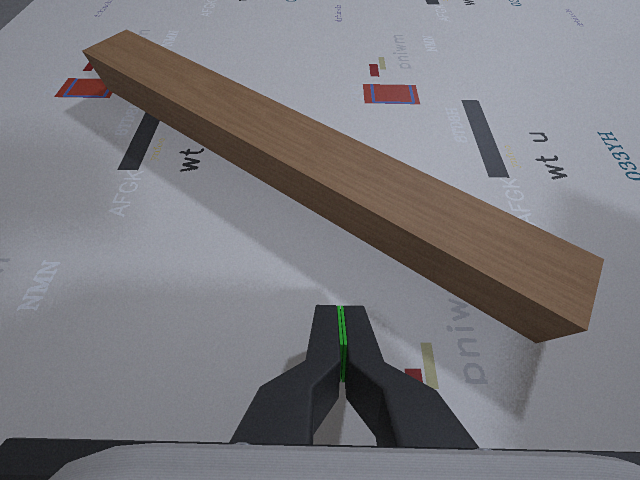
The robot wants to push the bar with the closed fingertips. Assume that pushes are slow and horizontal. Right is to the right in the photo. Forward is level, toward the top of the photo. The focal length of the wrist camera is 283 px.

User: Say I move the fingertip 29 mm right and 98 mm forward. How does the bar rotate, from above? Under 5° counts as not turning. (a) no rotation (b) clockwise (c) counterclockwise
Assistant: c

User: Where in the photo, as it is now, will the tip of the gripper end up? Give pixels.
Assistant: [391, 122]

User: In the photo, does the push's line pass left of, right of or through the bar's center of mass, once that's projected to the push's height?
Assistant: Right of it
